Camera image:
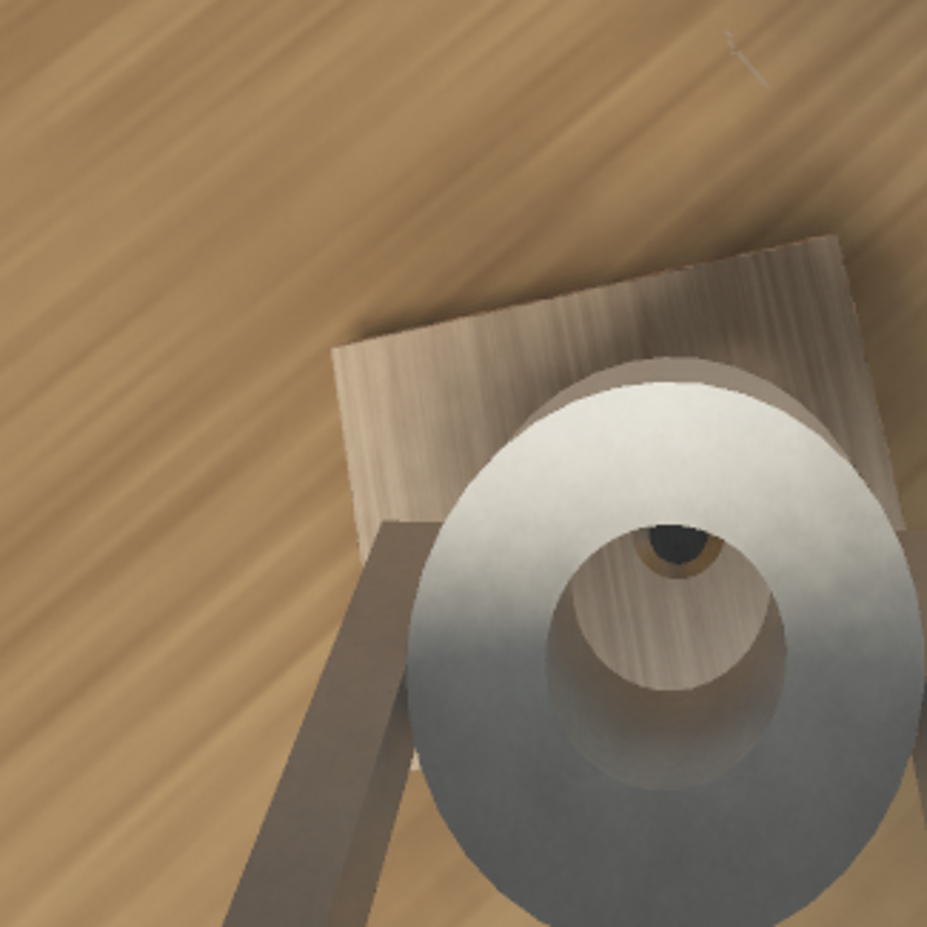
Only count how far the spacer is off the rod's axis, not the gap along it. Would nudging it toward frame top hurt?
No
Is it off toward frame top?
No
